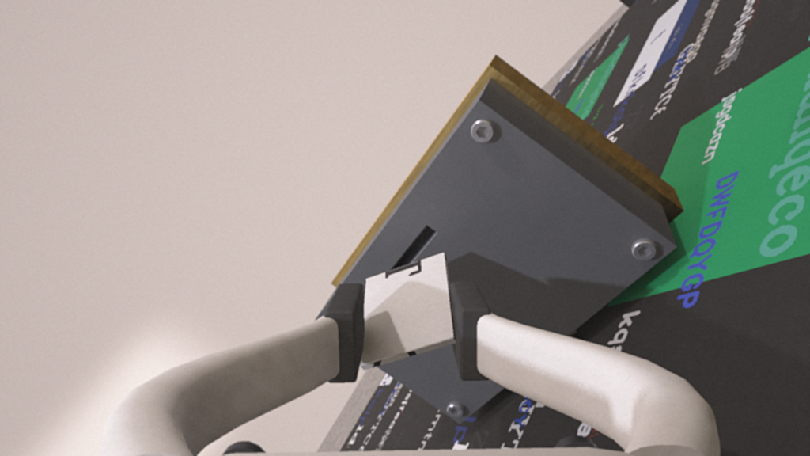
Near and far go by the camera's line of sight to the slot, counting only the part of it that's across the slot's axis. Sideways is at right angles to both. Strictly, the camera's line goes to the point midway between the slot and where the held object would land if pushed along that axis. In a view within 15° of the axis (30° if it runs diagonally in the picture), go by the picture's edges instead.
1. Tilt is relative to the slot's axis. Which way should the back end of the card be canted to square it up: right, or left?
It should be canted left.
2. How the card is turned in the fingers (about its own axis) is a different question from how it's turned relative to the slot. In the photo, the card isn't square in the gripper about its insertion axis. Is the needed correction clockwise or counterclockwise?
Clockwise
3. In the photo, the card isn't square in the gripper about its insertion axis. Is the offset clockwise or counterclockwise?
Counterclockwise
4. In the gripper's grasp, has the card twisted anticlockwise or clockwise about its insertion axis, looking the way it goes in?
Anticlockwise
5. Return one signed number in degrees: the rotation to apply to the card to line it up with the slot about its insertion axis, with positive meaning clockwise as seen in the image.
-34.8
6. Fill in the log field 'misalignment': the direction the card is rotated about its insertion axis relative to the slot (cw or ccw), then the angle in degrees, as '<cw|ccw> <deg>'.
cw 34.8
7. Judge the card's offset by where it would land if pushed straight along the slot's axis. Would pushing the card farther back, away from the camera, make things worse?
No
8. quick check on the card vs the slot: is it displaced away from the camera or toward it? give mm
toward the camera, 1.8 mm
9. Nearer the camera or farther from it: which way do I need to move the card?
Farther from it.
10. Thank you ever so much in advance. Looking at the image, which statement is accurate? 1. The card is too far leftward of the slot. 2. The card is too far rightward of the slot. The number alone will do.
2
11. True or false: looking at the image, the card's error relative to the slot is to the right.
True
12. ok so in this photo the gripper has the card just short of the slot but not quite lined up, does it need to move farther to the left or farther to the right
farther to the left
